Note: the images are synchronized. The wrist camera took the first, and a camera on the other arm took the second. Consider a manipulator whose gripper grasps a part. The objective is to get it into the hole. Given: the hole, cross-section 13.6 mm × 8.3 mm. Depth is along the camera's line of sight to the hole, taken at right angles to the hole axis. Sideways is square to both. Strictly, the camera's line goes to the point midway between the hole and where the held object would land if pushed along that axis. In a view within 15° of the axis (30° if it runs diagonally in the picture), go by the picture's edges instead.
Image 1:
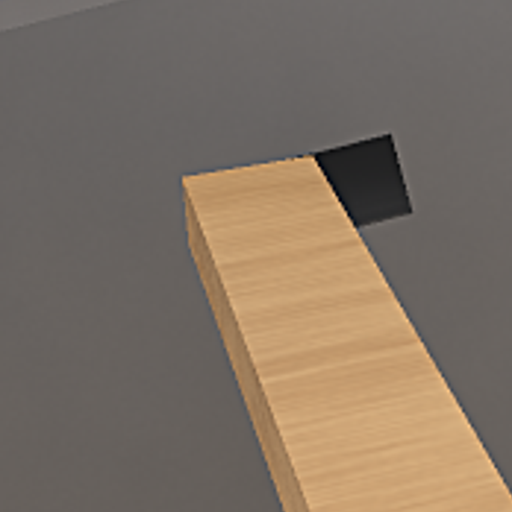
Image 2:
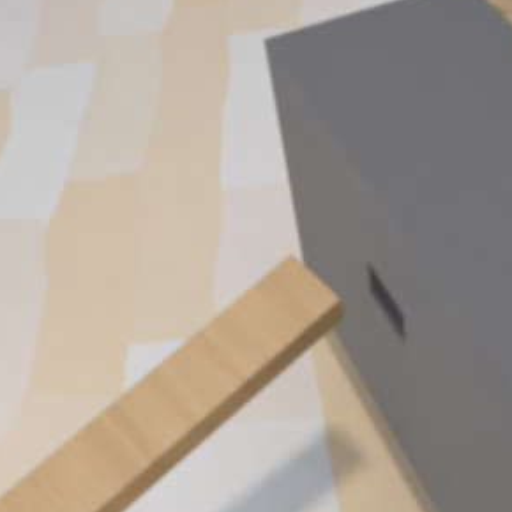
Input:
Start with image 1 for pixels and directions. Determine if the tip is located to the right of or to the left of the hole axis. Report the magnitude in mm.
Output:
left, 7 mm
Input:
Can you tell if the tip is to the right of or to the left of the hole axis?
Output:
left
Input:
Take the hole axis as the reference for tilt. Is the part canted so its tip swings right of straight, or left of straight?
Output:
Left
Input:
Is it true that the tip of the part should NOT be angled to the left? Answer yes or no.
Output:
yes
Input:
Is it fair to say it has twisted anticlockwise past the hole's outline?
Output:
No
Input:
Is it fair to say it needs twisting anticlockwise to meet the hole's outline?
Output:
Yes
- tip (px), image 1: (251, 199)
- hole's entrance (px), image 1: (334, 190)
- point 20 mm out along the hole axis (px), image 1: (314, 253)
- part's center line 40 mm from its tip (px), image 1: (352, 418)
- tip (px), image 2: (318, 285)
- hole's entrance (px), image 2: (386, 303)
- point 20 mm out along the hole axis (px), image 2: (273, 349)
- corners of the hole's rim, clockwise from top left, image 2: (367, 259), (404, 316), (405, 348), (370, 292)
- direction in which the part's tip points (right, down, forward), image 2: [0.73, -0.64, 0.25]
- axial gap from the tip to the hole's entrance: 9 mm
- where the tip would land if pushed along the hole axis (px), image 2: (369, 265)
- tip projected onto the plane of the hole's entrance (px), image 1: (263, 173)
